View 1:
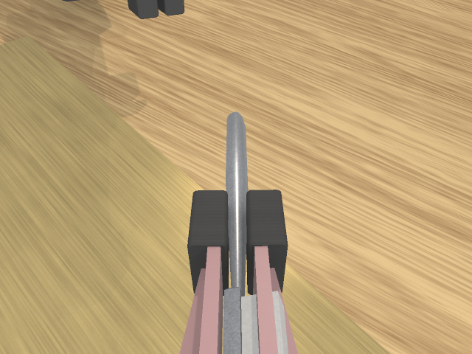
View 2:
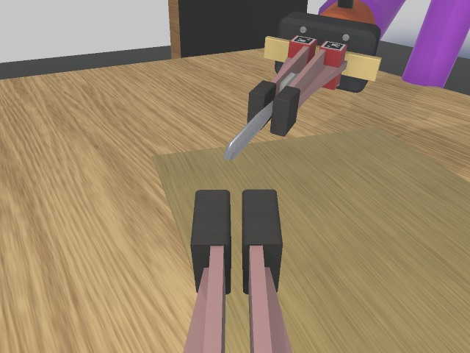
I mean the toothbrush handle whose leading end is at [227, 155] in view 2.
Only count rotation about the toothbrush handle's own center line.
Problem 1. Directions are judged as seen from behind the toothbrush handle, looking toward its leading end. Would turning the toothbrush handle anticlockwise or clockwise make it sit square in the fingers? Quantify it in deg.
15° clockwise

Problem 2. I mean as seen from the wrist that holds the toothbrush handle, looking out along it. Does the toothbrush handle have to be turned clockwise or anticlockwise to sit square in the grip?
clockwise

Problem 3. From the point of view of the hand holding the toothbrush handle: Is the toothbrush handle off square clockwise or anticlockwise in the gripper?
anticlockwise
